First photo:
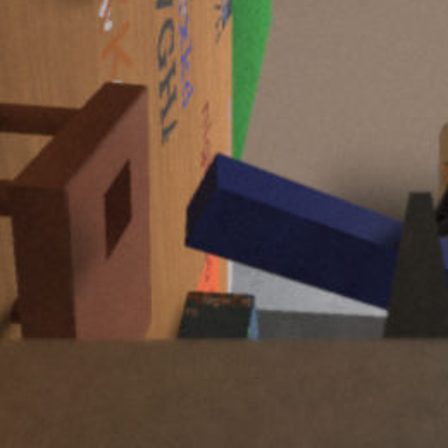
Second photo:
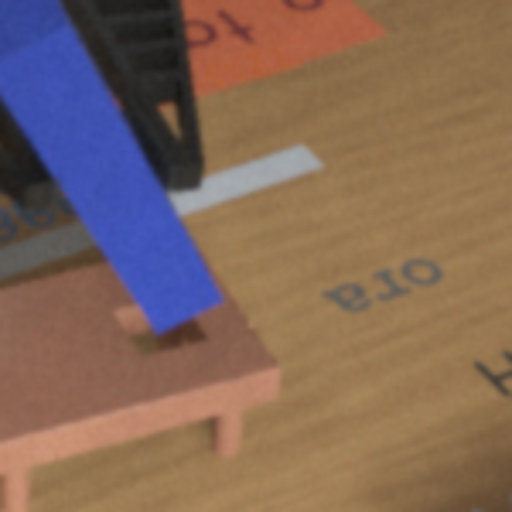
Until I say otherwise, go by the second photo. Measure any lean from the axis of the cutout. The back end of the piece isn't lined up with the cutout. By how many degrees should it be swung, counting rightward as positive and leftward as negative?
+17.0°
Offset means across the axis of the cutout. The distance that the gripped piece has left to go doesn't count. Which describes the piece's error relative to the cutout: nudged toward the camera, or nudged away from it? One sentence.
It's nudged toward the camera.
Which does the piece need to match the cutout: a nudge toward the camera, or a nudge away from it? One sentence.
It needs a nudge away from the camera.
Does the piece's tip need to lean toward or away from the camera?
It needs to lean toward the camera.
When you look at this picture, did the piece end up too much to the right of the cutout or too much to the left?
right
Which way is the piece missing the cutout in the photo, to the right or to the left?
It's missing it to the right.
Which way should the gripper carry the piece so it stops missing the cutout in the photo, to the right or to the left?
It should carry it to the left.
